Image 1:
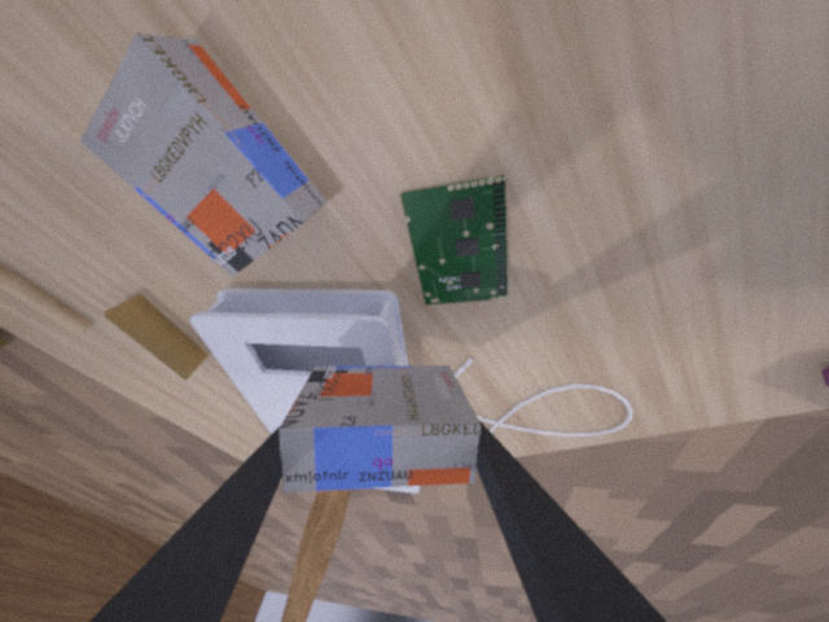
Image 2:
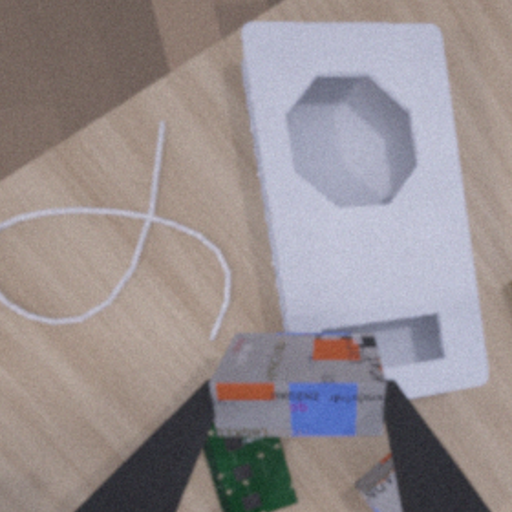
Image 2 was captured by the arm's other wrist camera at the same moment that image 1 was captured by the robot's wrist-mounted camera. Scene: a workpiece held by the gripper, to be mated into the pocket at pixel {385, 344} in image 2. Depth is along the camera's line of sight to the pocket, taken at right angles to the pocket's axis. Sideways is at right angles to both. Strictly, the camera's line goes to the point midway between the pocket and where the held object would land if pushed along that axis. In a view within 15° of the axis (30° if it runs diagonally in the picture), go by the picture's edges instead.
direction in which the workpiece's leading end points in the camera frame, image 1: [-0.10, -0.21, 0.97]
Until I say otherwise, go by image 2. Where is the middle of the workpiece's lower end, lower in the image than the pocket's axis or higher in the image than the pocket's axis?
lower
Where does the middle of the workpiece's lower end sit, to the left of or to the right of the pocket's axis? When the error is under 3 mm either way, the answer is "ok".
left
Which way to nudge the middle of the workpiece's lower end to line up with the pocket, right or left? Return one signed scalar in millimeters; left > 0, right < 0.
-37
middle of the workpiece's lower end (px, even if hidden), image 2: [305, 354]
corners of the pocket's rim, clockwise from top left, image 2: [321, 329], [438, 312], [445, 358], [329, 377]
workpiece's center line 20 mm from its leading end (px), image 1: [383, 415]
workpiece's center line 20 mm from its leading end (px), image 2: [302, 378]
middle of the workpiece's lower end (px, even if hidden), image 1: [383, 387]
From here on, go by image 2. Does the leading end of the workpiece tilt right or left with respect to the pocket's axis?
right
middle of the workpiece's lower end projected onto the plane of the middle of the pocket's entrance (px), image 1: [389, 366]
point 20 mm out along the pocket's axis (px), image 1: [287, 399]
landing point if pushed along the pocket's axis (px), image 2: [301, 356]
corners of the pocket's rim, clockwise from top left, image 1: [243, 342], [361, 347], [370, 379], [262, 373]
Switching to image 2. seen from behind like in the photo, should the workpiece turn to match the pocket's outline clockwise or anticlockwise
anticlockwise
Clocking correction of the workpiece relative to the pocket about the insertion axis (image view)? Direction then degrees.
CCW 6 deg
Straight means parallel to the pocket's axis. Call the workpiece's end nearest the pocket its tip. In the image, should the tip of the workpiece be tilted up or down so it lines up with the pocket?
down
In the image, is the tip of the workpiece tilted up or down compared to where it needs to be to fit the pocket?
up
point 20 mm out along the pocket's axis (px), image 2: [403, 340]
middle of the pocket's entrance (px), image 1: [307, 361]
